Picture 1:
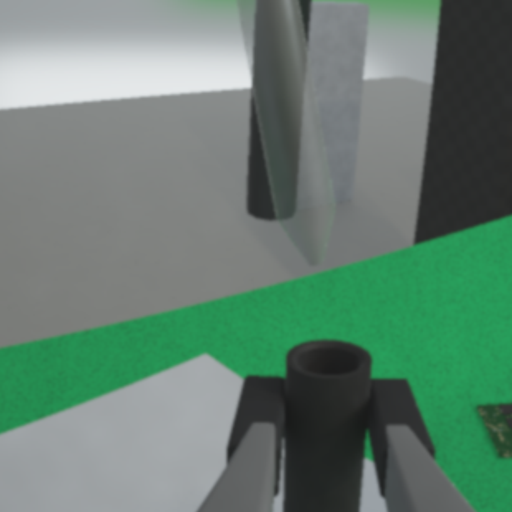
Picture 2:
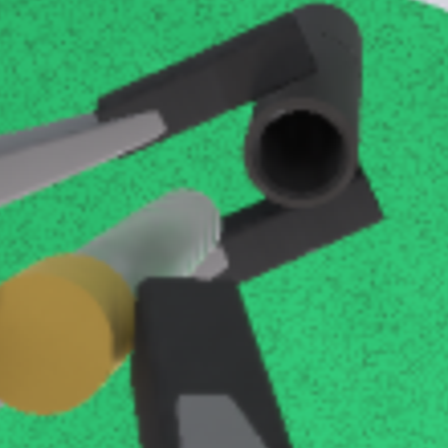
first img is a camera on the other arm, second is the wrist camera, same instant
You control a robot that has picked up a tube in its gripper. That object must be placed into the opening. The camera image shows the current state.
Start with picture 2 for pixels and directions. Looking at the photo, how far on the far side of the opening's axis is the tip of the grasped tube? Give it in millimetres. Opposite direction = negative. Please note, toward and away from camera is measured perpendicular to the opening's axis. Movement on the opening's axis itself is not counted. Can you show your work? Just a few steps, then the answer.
Picture 2: leading end at [192, 218], opening at [300, 153]
Picture 1: leading end at [315, 263], opening at [329, 357]
Let g be the gap along the axis, d the offset away from picture 2's camera, and s the offset to the right in picture 2
s ≈ -13.4 mm
In picture 2 it looks 11.7 mm out along the axis: 0.29 g + 0.95 d + 0.08 s = 11.7
In picture 1 it looks 17.0 mm out along the axis: 0.89 g - 0.26 d + 0.38 s = 17.0
Solving: g = 26.4 mm, d = 5.4 mm
Final answer: 5.4
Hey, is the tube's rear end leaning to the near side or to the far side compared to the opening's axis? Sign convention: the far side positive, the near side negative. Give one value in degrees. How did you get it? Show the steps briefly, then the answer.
Leading end at [192, 218]
50 mm back along its center line: [134, 267]
If it were straight, that would be at [144, 354]
The difference has a component of 78.4 px to the near side
At about 7.82 px/mm, that's 78.4 / 7.82 = 10.0 mm
Its rear end leans asin(10.0 / 50) = 12° that way, so its leading end points to the far side
Final answer: -12
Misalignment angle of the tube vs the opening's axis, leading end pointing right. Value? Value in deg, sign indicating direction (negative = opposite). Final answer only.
4
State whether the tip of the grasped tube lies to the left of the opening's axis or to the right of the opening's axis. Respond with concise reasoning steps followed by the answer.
Leading end at [192, 218], opening at [300, 153]
Gap along the axis ≈ 26.3 mm
Pushed straight in, it lands at [210, 164]
Its miss has a component of 84.3 px left
Scale that way ≈ 6.29 px/mm
Offset = 84.3 / 6.29 = 13.4 mm
Final answer: Left
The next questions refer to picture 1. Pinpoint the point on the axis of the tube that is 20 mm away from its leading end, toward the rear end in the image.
[295, 155]
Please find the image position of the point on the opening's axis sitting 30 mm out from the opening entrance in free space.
[334, 223]
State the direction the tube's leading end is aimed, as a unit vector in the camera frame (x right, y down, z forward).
[0.18, 0.98, 0.07]
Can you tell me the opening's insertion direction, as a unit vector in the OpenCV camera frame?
[-0.03, 0.99, 0.14]
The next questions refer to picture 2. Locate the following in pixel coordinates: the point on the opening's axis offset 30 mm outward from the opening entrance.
[290, 214]
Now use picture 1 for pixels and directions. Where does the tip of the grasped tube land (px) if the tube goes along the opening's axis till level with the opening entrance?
[310, 389]
